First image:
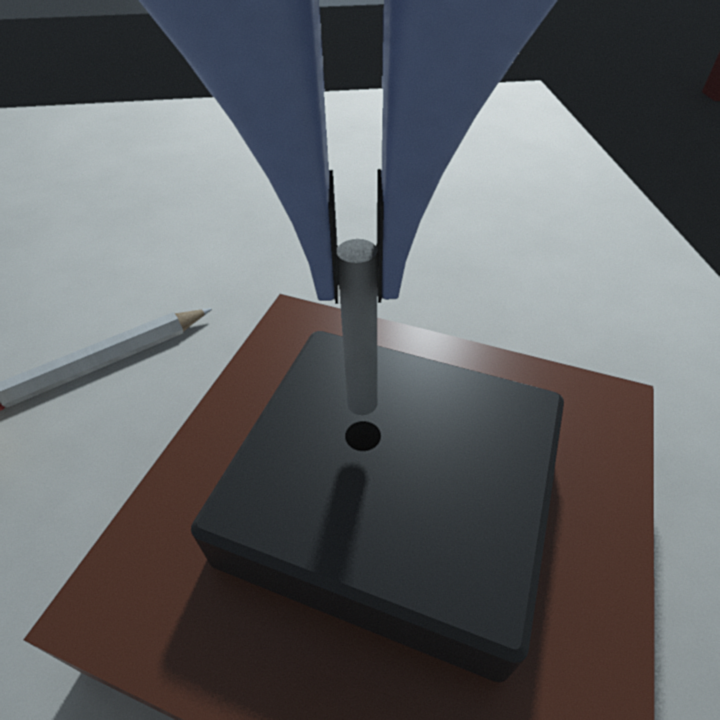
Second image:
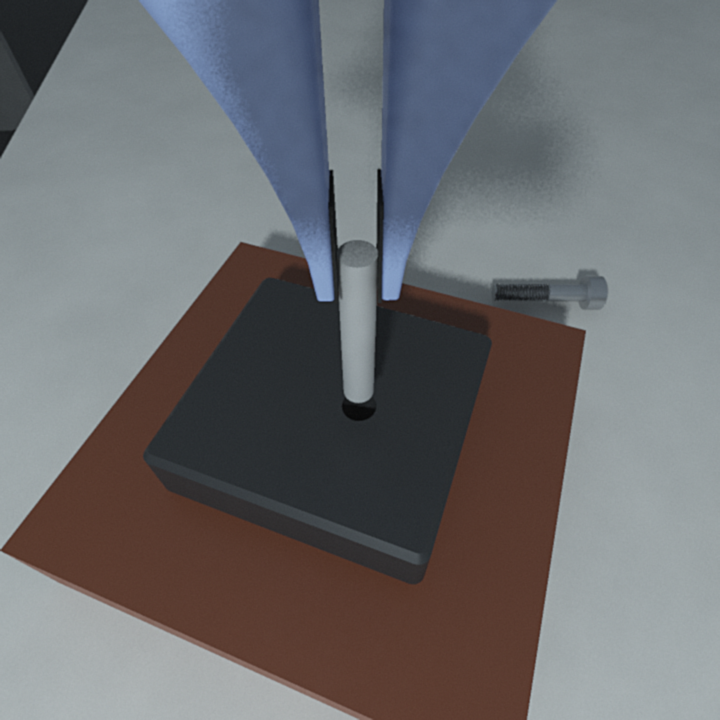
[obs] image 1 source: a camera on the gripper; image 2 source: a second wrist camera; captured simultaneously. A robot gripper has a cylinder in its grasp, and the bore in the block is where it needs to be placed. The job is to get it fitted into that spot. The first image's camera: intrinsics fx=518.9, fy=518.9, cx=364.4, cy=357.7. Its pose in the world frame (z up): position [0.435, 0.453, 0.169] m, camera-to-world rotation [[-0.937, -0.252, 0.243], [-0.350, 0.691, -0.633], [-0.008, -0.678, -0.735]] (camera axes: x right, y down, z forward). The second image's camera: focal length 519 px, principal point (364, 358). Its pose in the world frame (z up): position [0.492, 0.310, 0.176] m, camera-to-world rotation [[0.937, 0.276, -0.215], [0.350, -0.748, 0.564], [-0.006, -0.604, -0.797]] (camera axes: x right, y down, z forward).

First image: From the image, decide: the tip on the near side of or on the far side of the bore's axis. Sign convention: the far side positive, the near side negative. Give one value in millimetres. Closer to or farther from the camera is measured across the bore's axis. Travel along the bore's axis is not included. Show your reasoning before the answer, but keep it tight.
The first image: tip at (362, 403), bore at (363, 435)
The second image: tip at (358, 390), bore at (359, 406)
Let g be the gap along the axis, d the offset away from the first image's camera, and s the offset to the right in the first image
s ≈ 0.0 mm
In the first image it looks 8.2 mm out along the axis: 0.56 g + 0.83 d = 8.2
In the second image it looks 4.1 mm out along the axis: 0.53 g - 0.85 d + 0.01 s = 4.1
Solving: g = 11.3 mm, d = 2.2 mm
=> 2.2
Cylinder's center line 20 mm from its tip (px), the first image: (360, 347)
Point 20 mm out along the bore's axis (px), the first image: (362, 388)
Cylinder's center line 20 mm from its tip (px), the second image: (358, 341)
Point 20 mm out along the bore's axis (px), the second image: (357, 363)
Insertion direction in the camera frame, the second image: [0.01, 0.60, 0.80]
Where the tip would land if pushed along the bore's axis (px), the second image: (359, 412)
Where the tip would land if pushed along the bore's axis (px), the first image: (362, 428)
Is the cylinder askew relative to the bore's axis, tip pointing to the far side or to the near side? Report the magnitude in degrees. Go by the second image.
0°
